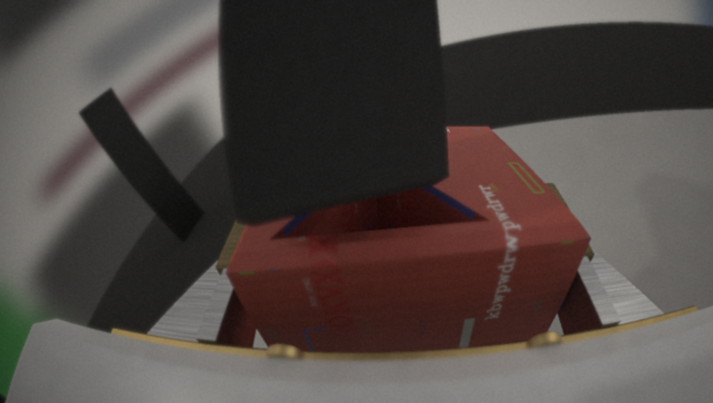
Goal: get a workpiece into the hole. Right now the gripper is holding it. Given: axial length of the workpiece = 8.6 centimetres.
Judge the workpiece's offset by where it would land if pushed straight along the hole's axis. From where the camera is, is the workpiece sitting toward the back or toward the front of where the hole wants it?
front
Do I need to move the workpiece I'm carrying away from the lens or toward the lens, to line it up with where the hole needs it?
I need to move it away from the lens.
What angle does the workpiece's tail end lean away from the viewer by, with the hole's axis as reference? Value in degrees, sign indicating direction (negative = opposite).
19.6
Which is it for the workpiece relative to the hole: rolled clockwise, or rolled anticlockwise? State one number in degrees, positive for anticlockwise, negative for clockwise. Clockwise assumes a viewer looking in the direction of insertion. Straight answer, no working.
32.1
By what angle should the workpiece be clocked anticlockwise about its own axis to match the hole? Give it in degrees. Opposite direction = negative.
-32.1
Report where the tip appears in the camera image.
(332, 195)
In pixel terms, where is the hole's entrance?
(376, 195)
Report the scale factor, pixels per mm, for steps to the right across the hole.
5.3
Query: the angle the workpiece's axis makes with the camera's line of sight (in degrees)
79.9°
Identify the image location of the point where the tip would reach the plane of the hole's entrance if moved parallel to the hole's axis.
(336, 220)
